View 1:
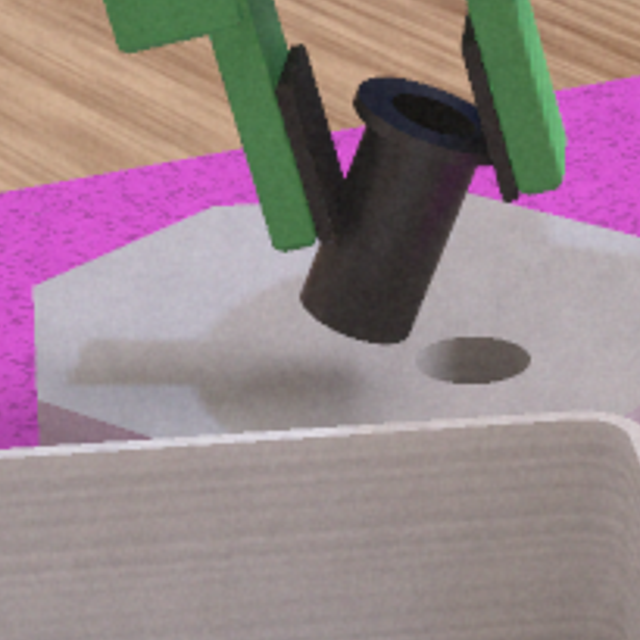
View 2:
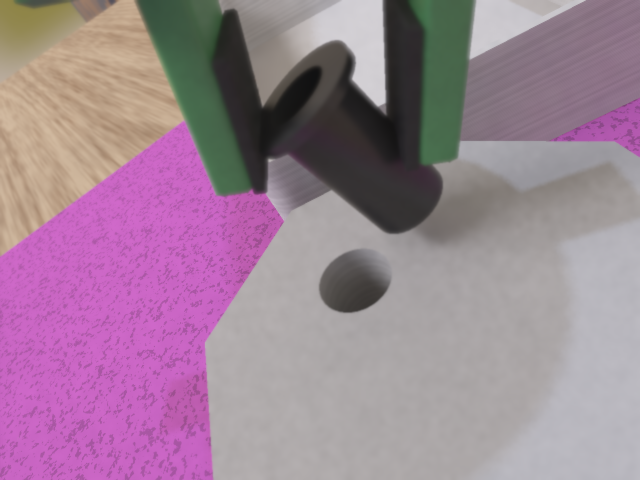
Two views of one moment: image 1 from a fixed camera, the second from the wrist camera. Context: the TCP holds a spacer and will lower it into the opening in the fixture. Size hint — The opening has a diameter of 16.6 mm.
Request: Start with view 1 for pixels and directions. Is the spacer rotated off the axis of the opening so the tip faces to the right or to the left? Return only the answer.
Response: Left
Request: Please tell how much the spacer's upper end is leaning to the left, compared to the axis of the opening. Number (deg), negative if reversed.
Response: -21
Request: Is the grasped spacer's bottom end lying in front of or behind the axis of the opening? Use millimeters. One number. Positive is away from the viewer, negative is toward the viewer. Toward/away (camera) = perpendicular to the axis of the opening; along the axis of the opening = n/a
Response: -6.4
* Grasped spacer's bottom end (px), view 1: (355, 313)
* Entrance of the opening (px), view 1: (472, 360)
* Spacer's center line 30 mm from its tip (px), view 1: (430, 124)
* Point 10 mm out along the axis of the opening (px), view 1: (472, 295)
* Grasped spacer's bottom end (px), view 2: (407, 199)
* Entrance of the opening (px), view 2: (354, 279)
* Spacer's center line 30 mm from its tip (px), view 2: (302, 101)
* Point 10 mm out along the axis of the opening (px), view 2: (337, 251)
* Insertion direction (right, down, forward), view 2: [0.38, 0.62, 0.68]
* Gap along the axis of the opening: 10.3 mm
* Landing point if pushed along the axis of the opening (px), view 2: (418, 231)
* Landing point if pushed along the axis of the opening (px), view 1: (356, 381)
